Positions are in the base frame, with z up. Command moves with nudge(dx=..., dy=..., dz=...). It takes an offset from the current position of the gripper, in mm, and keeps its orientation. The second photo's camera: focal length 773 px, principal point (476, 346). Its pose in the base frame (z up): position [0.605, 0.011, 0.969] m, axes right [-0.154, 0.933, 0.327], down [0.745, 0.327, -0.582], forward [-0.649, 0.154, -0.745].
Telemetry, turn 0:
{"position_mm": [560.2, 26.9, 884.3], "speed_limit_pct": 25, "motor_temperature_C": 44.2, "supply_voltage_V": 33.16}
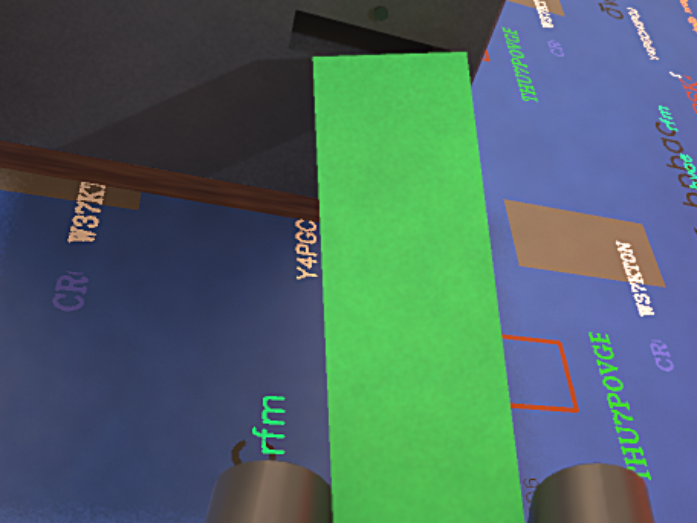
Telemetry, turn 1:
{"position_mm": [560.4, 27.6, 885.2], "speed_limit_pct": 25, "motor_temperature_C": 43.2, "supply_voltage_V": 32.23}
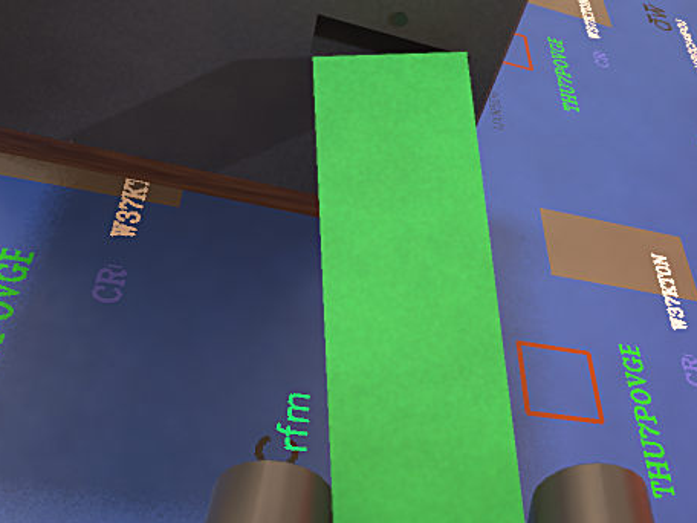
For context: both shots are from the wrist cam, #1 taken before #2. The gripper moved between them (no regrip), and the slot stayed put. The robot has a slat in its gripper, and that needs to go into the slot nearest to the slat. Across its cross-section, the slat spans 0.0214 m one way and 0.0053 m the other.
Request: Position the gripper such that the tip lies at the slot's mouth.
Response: nudge(dx=-3.2, dy=-0.7, dz=-0.3)

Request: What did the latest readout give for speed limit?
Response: 25%

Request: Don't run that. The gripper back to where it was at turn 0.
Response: nudge(dx=-0.2, dy=-0.7, dz=-0.9)
